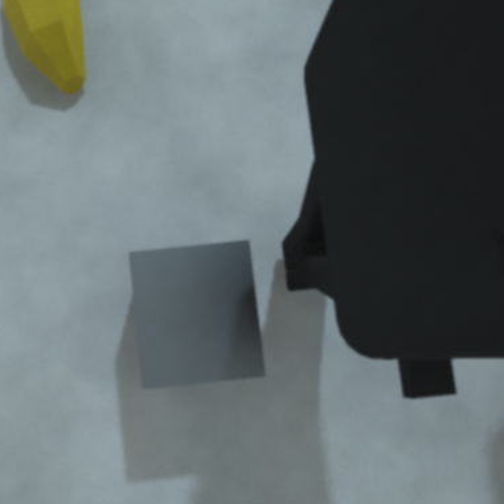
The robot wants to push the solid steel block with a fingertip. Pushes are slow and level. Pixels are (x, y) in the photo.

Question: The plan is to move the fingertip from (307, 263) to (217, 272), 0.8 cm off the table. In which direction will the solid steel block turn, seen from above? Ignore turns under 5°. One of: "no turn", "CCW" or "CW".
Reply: CCW
